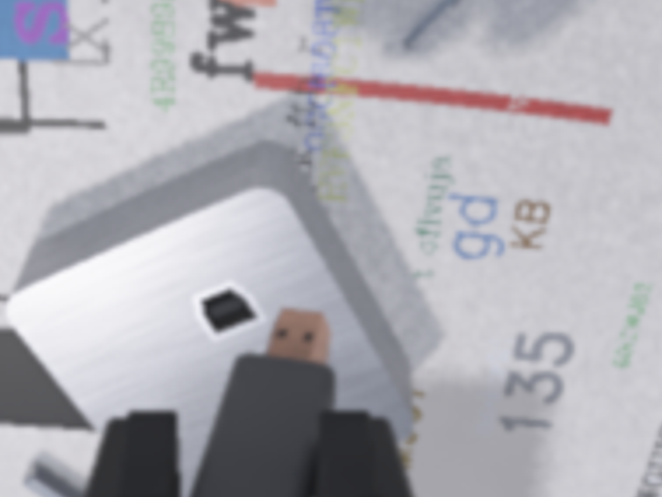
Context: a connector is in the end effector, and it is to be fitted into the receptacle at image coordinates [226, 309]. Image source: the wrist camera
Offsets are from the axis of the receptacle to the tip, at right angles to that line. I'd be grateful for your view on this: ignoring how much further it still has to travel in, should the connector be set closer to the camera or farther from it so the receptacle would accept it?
farther

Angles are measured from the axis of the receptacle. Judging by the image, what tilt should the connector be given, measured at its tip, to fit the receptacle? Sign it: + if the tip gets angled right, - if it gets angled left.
-8°

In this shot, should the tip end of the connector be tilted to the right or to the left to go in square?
It should be tilted to the left.

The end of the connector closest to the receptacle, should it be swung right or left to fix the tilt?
It should be swung left.

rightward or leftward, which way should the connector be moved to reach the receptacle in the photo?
leftward

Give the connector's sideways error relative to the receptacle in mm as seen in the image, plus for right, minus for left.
+12 mm

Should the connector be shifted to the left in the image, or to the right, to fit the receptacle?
It should be shifted to the left.

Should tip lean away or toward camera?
away

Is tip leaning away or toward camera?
toward

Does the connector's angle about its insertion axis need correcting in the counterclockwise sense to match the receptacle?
Yes.

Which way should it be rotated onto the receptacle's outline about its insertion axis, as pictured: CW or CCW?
CCW
